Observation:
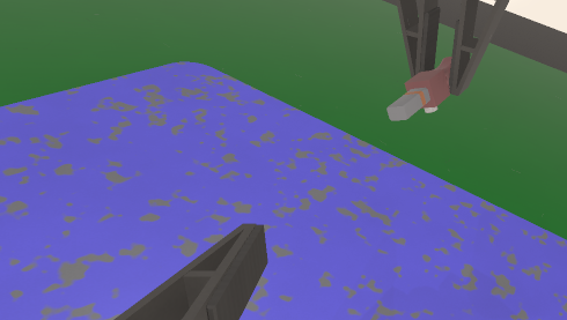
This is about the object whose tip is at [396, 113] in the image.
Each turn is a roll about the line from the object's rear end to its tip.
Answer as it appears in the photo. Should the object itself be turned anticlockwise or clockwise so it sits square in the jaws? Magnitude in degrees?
clockwise, 23 degrees

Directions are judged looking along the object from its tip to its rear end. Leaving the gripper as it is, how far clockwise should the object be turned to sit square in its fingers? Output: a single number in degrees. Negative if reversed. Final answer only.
+23
